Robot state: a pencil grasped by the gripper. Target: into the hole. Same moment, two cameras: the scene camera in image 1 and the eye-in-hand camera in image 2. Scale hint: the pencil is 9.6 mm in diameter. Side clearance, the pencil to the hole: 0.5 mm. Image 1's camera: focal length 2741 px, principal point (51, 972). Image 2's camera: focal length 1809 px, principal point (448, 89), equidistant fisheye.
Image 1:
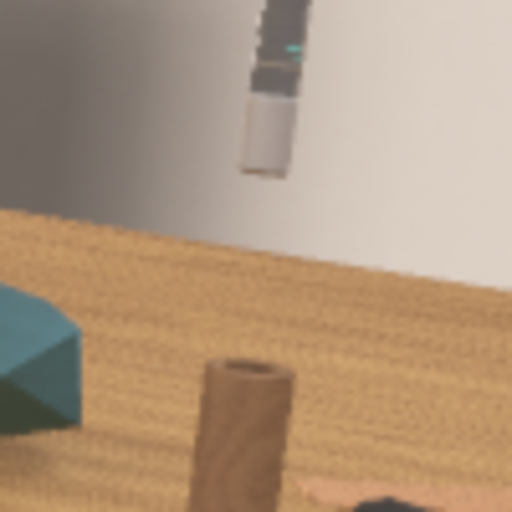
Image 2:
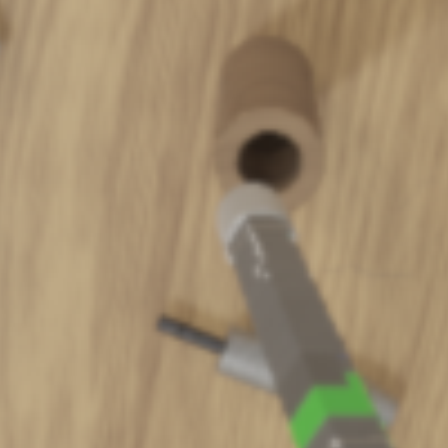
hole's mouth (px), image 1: (250, 366)
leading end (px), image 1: (262, 175)
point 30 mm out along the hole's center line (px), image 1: (271, 206)
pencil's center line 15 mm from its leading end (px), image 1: (274, 91)
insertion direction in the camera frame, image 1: [-0.10, 0.91, 0.40]
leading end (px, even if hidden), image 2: (250, 215)
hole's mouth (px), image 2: (269, 162)
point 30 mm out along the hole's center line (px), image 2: (271, 217)
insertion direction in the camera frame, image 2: [-0.10, -0.22, 0.97]
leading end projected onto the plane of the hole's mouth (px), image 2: (250, 150)
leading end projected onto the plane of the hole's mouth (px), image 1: (238, 368)
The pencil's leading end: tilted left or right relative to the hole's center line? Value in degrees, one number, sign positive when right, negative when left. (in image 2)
-7
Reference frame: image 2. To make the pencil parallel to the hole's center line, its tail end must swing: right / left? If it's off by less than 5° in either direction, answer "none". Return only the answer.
left
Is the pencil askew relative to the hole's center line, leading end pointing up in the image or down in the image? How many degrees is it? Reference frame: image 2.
0°
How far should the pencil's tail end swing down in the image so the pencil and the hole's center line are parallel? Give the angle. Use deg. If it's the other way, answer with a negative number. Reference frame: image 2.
0
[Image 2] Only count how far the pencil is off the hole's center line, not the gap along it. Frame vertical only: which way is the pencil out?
Toward the top
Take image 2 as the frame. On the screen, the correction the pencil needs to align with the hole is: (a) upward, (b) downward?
(b) downward
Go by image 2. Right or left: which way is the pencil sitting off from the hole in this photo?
left
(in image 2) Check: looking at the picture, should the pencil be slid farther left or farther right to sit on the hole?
Farther right
